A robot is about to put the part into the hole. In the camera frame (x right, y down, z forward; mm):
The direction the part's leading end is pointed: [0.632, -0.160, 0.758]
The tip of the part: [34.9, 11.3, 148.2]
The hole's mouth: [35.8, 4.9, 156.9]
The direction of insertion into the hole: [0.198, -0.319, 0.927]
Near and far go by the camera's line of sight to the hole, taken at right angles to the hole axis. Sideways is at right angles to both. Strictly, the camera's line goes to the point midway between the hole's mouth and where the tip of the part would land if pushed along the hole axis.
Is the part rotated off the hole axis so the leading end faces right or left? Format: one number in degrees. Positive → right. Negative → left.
27
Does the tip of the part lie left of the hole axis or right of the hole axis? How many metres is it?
right, 0.0008 m
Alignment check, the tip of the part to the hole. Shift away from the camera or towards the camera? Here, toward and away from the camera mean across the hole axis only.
towards
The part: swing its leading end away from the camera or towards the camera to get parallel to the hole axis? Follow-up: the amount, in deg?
towards, 10°
